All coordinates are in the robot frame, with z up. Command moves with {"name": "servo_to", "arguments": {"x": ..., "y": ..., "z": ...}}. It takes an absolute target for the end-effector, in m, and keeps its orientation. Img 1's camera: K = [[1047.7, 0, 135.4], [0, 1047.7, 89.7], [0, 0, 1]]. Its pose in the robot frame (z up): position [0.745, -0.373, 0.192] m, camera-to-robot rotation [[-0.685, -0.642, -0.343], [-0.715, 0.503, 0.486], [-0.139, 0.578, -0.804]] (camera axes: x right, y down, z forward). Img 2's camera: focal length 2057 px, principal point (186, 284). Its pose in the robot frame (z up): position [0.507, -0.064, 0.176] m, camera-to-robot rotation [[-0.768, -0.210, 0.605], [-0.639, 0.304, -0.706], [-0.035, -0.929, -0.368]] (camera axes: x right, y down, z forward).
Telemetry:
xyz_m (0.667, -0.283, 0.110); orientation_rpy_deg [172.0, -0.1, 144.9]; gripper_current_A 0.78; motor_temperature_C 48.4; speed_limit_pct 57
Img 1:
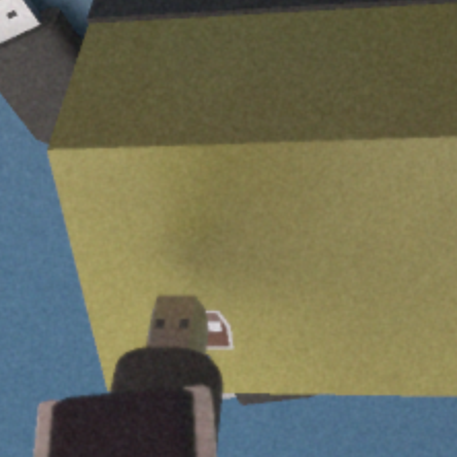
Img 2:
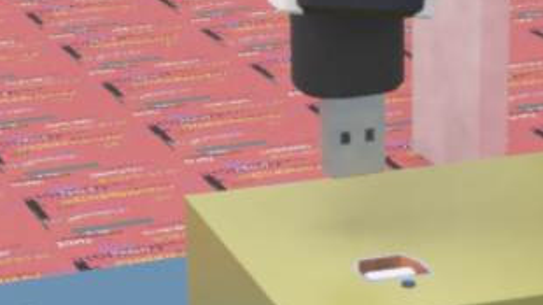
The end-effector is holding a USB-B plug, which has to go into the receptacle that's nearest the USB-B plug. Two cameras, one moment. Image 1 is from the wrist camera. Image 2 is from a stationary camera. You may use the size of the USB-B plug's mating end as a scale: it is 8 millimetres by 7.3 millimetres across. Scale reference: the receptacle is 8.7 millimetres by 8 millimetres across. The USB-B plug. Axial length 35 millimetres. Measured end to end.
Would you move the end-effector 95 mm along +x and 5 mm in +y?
{"name": "servo_to", "arguments": {"x": 0.762, "y": -0.278, "z": 0.110}}
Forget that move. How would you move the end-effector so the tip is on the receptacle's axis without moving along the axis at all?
{"name": "servo_to", "arguments": {"x": 0.655, "y": -0.275, "z": 0.110}}
